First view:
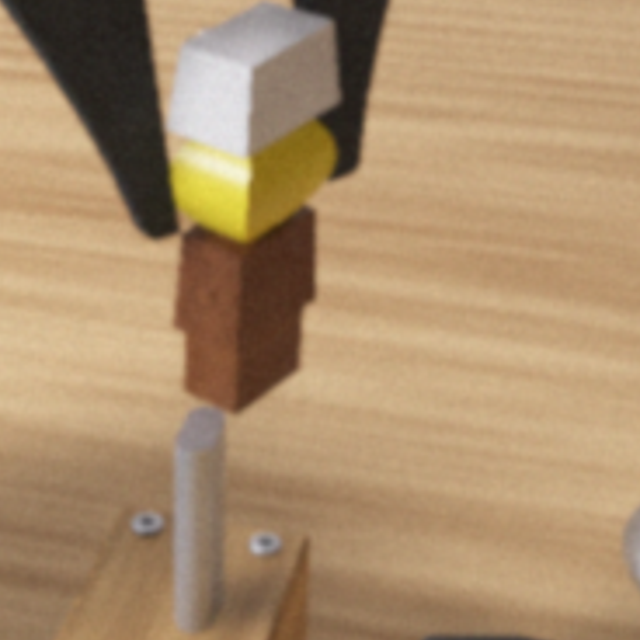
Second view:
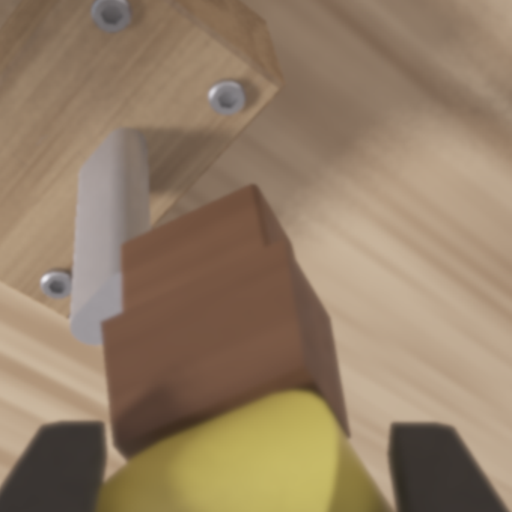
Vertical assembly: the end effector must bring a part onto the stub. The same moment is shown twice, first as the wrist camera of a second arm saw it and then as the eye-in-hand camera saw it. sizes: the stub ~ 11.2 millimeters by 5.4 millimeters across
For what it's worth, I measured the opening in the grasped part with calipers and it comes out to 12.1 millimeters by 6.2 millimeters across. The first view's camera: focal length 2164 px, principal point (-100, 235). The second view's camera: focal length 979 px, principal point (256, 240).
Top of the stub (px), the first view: (200, 428)
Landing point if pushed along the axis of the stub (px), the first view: (241, 383)
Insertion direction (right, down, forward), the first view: [0.06, 0.88, 0.47]
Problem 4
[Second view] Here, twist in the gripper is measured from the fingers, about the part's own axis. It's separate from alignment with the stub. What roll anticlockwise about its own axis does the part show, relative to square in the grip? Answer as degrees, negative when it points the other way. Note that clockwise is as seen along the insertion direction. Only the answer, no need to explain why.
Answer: 26
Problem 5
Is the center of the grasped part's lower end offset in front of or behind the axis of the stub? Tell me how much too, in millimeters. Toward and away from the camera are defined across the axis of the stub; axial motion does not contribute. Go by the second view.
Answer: 7.9 mm in front
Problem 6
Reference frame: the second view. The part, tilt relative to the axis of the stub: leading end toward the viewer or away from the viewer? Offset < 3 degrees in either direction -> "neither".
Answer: neither
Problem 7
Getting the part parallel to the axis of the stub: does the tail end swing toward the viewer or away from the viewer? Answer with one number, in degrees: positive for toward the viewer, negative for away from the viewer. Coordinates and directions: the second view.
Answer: 2
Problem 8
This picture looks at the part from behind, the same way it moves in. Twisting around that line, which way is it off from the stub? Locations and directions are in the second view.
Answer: Clockwise.
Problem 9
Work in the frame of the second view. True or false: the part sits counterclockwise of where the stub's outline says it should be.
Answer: False.
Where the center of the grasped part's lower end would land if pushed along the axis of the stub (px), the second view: (207, 243)
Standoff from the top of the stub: 0.4 mm
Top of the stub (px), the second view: (111, 309)
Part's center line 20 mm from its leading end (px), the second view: (226, 386)
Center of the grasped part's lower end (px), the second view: (207, 245)
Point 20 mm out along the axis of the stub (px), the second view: (110, 450)
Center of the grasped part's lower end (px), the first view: (241, 381)
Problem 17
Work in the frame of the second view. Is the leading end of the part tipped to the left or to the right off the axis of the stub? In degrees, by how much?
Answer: 0 degrees
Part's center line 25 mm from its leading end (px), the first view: (248, 228)
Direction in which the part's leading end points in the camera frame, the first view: [0.04, 0.86, 0.51]
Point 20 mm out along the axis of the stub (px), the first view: (201, 302)
